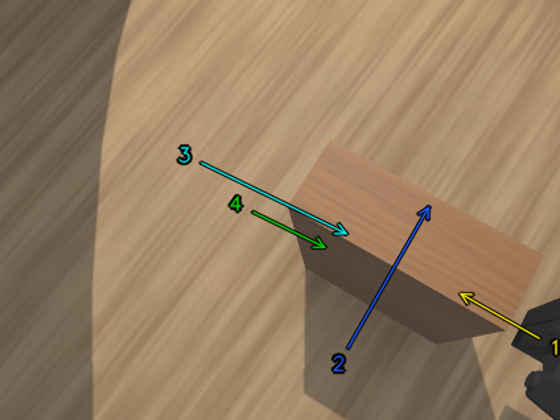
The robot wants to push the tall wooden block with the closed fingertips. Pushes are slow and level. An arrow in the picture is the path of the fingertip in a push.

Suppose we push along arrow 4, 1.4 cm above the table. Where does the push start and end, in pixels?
From [252, 212] to [324, 247]

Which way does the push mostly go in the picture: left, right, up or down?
right

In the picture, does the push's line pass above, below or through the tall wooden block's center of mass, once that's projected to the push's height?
Through it

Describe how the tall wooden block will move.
It slides along with almost no turn.
